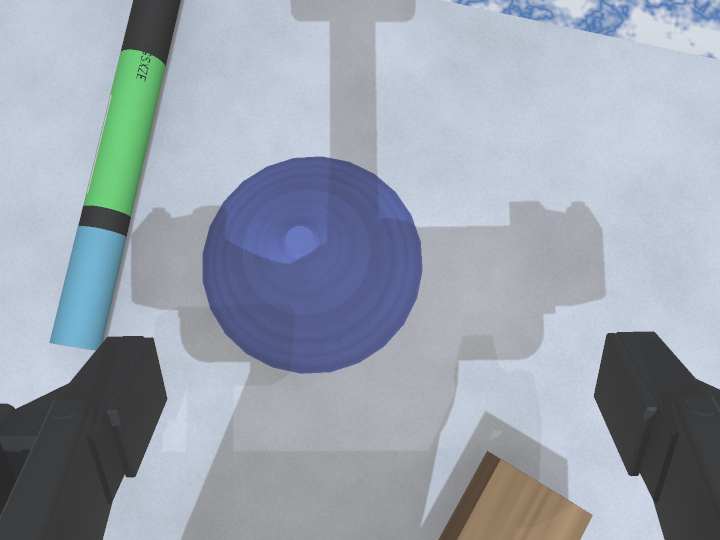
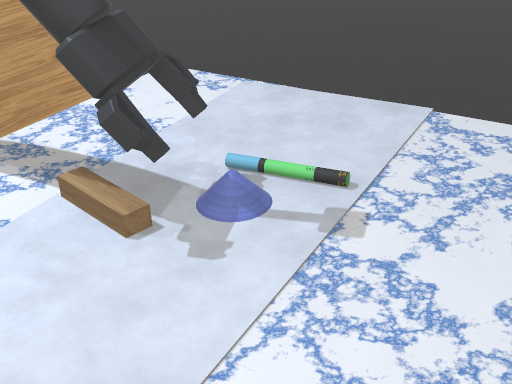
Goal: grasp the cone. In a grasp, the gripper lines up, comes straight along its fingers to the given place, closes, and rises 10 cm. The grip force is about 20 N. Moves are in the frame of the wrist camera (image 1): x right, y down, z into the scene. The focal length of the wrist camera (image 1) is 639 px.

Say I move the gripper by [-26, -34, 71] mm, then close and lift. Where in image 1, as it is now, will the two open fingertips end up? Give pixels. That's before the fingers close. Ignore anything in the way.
[149, 229] and [435, 225]

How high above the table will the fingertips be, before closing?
21 mm

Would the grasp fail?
Yes.

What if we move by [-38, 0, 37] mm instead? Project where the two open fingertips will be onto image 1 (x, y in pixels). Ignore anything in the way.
[64, 347] and [405, 344]

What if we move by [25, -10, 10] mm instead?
[283, 319] and [691, 315]

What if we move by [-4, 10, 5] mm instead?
[150, 407] and [571, 405]

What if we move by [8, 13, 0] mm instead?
[198, 430] and [637, 427]
